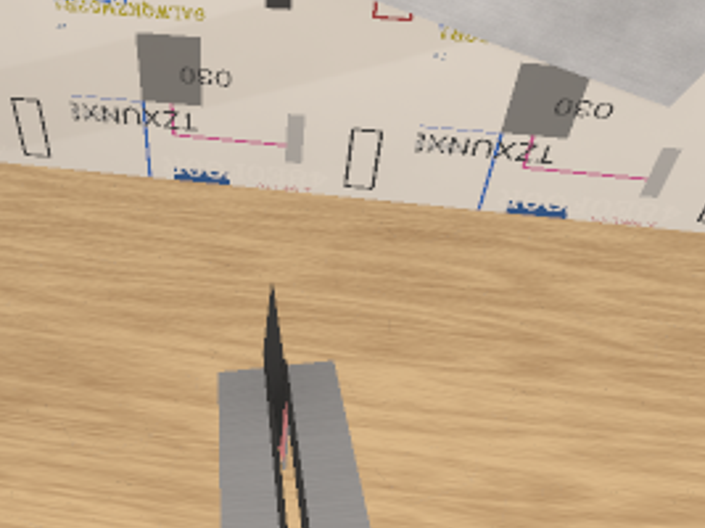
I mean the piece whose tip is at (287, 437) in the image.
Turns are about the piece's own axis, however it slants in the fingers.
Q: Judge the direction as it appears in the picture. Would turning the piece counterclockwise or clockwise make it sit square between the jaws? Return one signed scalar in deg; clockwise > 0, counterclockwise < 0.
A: -12
